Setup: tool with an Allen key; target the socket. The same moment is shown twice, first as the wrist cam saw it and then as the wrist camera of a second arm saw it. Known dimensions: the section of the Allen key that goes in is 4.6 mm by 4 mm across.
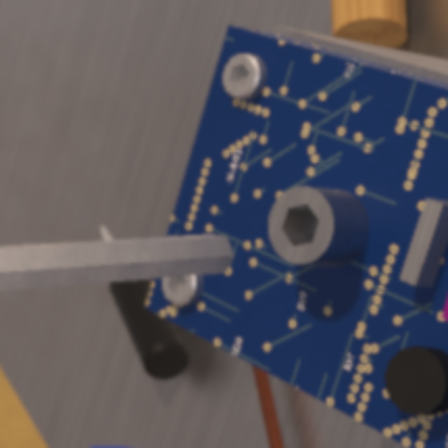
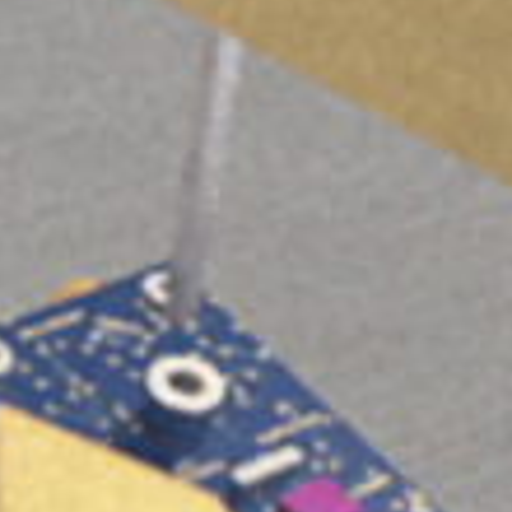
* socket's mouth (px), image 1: [300, 225]
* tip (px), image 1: [219, 253]
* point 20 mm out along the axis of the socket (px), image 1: [179, 214]
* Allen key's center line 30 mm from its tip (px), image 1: [7, 267]
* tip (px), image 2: [180, 314]
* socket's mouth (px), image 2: [185, 382]
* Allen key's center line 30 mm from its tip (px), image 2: [211, 107]
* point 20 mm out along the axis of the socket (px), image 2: [219, 250]
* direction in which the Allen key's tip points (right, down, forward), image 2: [-0.07, 0.70, 0.71]
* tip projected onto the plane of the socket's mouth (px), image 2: [160, 394]
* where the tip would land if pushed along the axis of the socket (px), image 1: [290, 258]
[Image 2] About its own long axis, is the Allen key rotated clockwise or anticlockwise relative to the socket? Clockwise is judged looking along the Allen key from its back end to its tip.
clockwise
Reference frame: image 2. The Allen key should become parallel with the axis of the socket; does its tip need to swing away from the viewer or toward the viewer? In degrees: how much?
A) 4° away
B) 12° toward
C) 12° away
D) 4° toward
D
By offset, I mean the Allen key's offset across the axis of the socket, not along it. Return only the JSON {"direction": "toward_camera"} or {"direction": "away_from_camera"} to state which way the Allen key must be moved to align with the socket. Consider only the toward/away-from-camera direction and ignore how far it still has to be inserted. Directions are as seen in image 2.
{"direction": "away_from_camera"}
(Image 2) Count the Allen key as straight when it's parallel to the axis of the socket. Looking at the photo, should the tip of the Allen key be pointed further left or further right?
It should be pointed further left.
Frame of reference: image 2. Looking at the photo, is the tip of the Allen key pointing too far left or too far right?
It's pointing too far right.
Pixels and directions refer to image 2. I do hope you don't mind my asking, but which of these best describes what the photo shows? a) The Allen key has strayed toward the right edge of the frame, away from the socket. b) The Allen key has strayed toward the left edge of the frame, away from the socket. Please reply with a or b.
b
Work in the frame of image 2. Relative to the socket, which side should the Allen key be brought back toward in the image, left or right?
Right
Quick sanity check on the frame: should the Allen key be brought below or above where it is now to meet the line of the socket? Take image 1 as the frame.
Above
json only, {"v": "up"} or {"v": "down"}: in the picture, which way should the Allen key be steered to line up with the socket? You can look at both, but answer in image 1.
{"v": "up"}
